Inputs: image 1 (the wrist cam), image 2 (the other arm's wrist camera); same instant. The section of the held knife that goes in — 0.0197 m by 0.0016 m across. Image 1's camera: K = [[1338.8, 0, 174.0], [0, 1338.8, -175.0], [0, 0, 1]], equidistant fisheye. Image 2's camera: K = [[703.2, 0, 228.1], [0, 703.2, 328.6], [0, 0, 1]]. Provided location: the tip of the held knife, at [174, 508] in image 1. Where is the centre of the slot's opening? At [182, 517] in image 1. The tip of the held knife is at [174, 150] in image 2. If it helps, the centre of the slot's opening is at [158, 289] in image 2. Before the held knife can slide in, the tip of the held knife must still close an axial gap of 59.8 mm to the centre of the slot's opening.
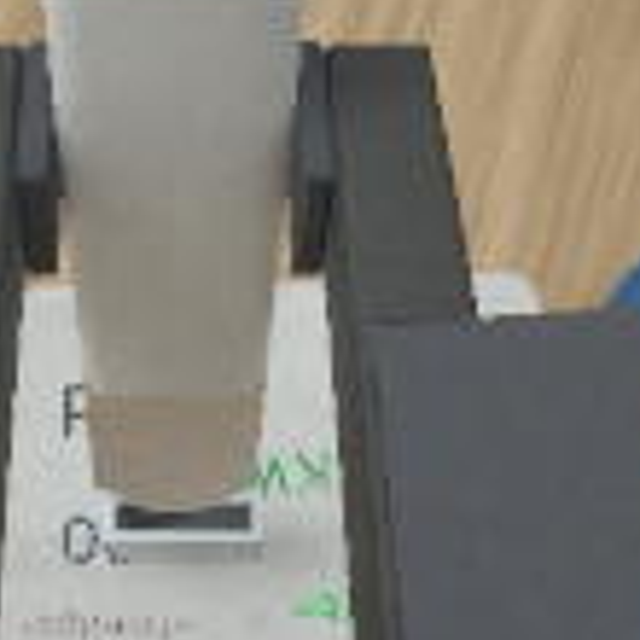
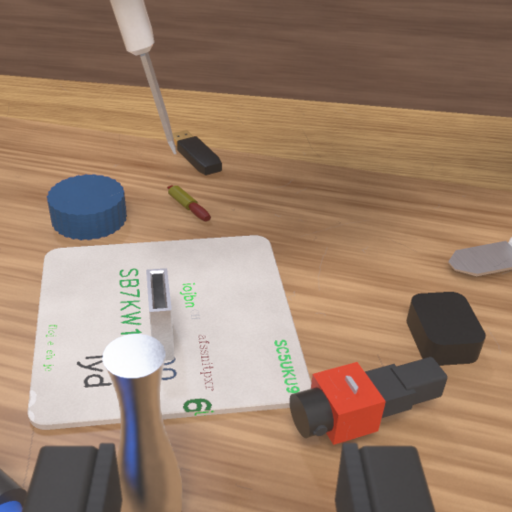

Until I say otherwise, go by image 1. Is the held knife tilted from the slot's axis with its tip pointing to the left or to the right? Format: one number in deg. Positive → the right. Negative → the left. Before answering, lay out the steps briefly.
Tip at [174, 508]
50 mm back along its center line: [174, 303]
If it were straight, that would be at [143, 416]
The difference has a component of 29.0 px to the right
At about 10.39 px/mm, that's 29.0 / 10.39 = 2.8 mm
Its top leans asin(2.8 / 50) = 3° that way, so its tip points to the left
=> -3
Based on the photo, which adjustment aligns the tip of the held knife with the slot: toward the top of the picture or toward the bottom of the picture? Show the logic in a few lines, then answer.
Tip at [174, 508], slot at [182, 517]
Gap along the axis ≈ 59.8 mm
Pushed straight in, it lands at [194, 567]
Its miss has a component of 50.4 px toward the bottom of the picture
Scale that way ≈ 5.56 px/mm
Offset = 50.4 / 5.56 = 9.1 mm
=> Up
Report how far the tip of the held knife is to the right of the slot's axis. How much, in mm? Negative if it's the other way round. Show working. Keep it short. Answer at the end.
Tip at [174, 508], slot at [182, 517]
Gap along the axis ≈ 59.8 mm
Pushed straight in, it lands at [194, 567]
Its miss has a component of 11.9 px to the right
Scale that way ≈ 5.89 px/mm
Offset = 11.9 / 5.89 = 2.0 mm
=> 2.0
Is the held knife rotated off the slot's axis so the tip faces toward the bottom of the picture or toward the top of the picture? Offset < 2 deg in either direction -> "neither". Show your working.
Tip at [174, 508]
50 mm back along its center line: [174, 303]
If it were straight, that would be at [143, 416]
The difference has a component of 116.8 px toward the top of the picture
At about 9.72 px/mm, that's 116.8 / 9.72 = 12.0 mm
Its top leans asin(12.0 / 50) = 14° that way, so its tip points toward the bottom of the picture
=> Down
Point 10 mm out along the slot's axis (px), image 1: [179, 507]
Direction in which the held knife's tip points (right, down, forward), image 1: [0.00, 0.80, 0.60]
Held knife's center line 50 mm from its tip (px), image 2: [127, 1]
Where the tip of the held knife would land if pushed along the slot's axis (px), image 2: [180, 284]
